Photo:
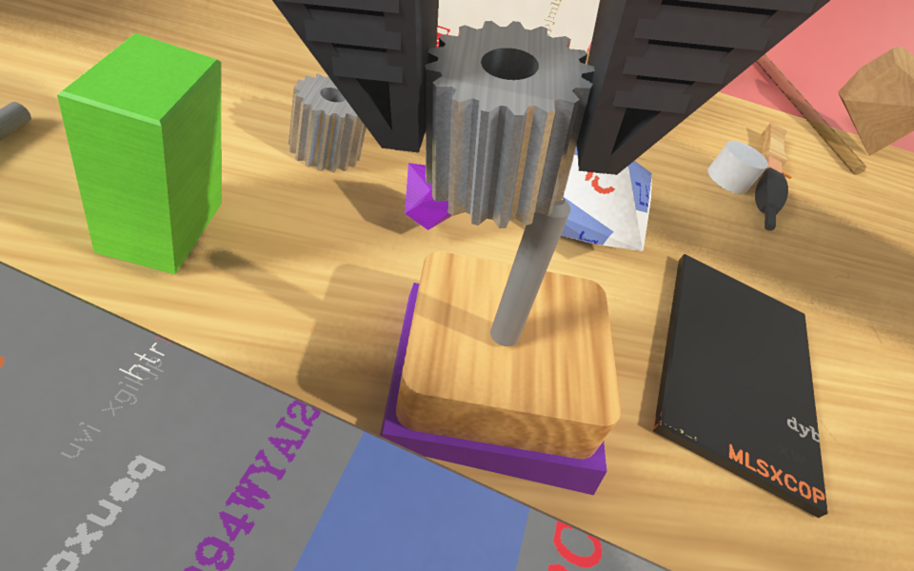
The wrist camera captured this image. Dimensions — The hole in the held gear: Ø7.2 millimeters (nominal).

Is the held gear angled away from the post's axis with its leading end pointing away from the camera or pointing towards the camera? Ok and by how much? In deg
Away, 8°
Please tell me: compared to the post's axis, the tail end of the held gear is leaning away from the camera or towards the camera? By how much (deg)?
Towards, 8°
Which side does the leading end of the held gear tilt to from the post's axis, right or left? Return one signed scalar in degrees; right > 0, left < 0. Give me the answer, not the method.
6
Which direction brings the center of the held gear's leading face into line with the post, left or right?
Right
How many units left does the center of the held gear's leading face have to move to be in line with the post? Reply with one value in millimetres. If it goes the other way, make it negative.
-9.4
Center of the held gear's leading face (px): (496, 177)
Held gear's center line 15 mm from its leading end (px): (506, 88)
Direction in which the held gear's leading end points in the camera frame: [-0.04, 0.61, 0.79]
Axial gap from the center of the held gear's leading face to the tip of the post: 1.8 mm
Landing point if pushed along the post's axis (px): (493, 187)
